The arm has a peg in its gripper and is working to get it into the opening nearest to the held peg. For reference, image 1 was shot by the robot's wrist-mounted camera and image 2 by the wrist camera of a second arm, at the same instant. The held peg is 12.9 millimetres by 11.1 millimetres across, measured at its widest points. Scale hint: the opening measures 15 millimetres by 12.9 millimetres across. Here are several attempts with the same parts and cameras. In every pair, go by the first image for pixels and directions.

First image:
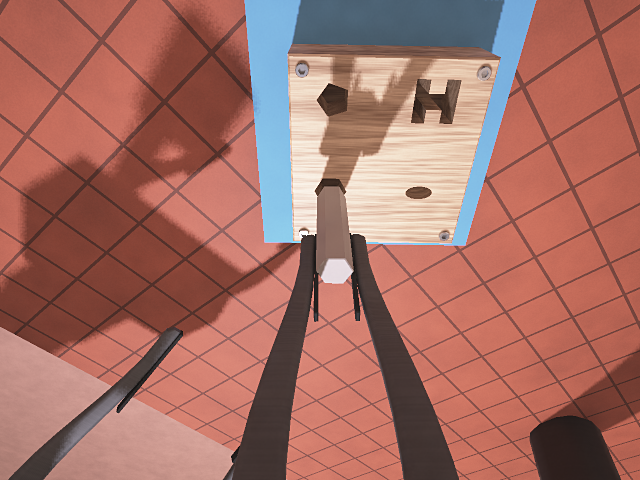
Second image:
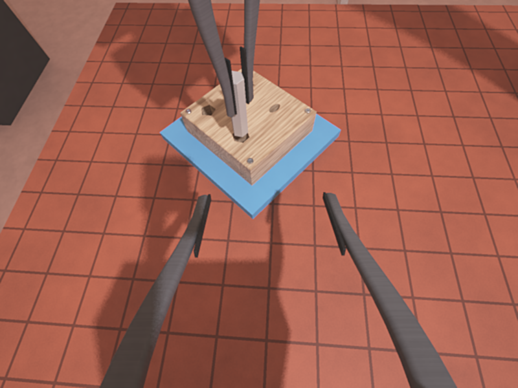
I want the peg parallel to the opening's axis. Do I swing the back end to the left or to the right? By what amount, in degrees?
0.3° left

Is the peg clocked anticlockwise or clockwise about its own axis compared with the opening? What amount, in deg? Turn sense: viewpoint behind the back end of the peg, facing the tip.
0.0°

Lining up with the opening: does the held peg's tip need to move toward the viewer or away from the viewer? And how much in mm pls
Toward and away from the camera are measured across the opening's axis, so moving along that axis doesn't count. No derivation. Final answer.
0.0 mm

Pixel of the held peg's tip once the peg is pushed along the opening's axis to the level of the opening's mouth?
(331,191)

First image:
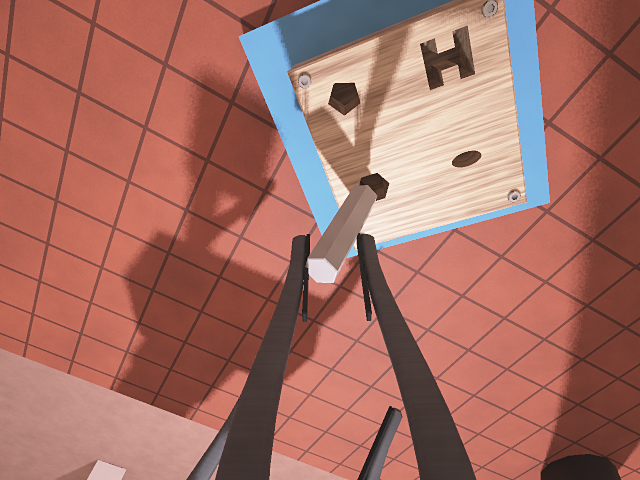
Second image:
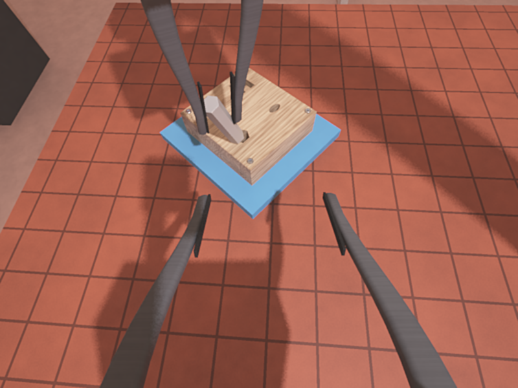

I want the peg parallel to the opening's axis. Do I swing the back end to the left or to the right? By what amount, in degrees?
19.4° right

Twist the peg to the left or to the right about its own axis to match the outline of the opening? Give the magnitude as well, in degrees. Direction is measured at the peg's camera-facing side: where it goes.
4.5° left

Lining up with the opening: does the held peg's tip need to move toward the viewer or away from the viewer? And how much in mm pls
1.7 mm toward

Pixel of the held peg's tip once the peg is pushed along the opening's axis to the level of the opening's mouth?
(363,192)

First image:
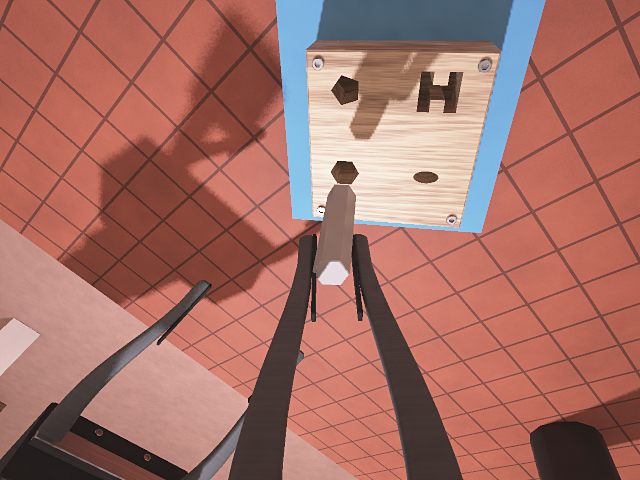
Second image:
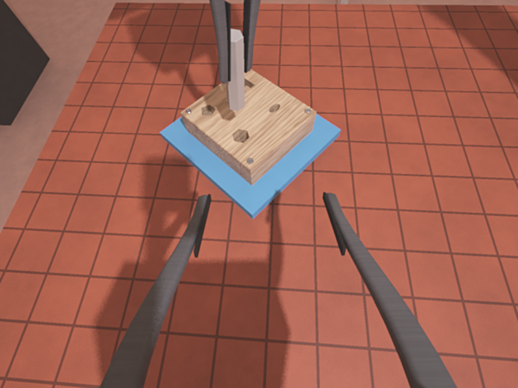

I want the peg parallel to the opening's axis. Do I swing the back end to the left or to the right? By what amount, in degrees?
3.4° left

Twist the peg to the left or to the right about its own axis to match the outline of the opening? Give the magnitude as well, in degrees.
1.5° right

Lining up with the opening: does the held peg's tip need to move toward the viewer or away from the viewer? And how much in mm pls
3.9 mm away

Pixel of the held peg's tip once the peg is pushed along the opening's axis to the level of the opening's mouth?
(349,166)

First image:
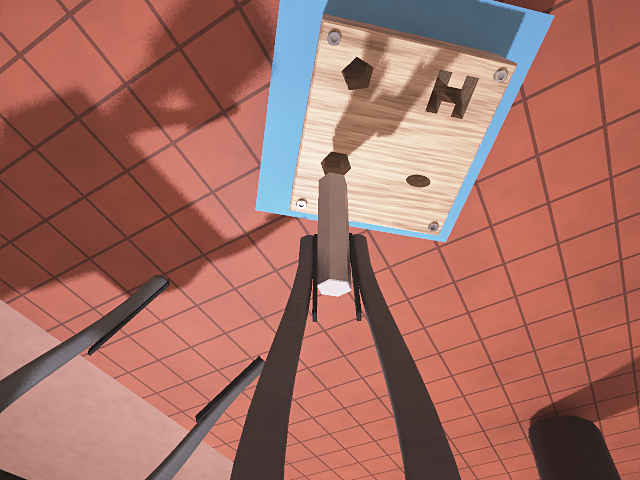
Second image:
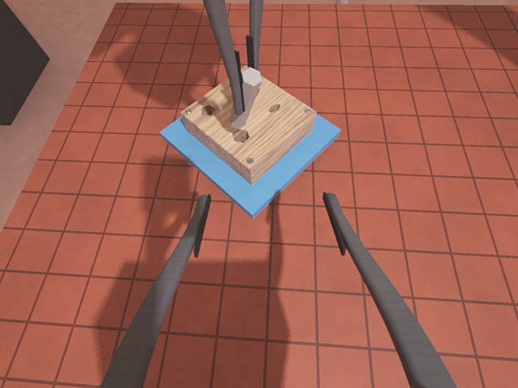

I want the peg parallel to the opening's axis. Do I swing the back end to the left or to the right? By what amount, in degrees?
2.1° right

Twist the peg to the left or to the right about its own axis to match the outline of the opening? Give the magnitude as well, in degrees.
3.6° left

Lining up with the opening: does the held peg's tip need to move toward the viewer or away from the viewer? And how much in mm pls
0.5 mm away

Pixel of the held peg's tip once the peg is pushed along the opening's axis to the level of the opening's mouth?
(331,164)
